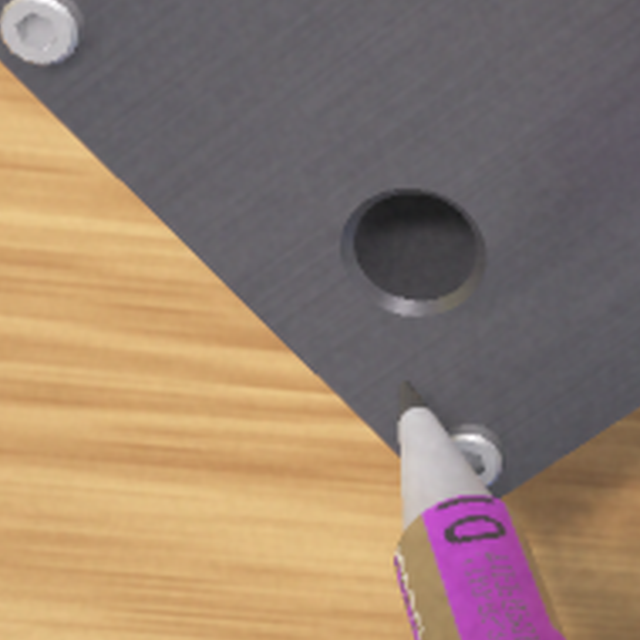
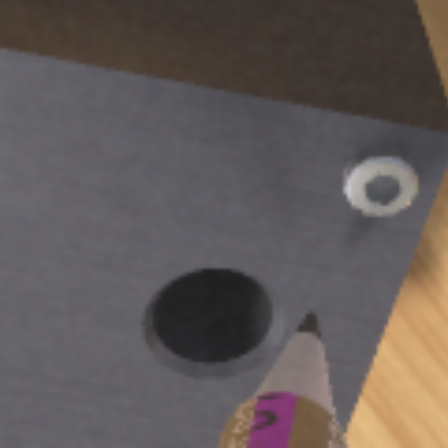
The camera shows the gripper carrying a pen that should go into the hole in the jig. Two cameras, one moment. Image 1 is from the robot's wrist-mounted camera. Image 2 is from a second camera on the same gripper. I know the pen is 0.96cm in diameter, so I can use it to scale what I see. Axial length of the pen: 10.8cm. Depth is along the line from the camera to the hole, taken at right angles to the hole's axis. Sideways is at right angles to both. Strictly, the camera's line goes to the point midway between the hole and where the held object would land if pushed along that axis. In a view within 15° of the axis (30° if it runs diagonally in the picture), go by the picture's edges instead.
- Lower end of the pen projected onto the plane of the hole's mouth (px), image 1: (418,348)
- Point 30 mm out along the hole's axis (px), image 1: (326,462)
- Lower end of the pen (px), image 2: (311,317)
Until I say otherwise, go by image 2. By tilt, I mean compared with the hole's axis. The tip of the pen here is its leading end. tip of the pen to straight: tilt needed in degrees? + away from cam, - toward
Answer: -19.6°
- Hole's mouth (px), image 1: (413,253)
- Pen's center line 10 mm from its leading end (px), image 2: (301,373)
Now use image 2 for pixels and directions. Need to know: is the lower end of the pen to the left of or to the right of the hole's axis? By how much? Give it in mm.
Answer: 8 mm right
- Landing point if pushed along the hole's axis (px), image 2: (302,269)
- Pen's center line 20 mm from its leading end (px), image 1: (452,526)
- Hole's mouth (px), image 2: (213,324)
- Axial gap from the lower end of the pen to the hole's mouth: 6 mm
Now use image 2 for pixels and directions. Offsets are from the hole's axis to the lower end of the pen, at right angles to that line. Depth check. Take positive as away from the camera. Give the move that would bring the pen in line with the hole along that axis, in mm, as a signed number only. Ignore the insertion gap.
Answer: +5
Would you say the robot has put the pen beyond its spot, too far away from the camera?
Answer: No
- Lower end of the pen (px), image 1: (404,385)
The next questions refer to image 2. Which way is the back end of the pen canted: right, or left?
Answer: It's canted left.
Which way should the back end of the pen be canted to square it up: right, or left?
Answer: It should be canted right.
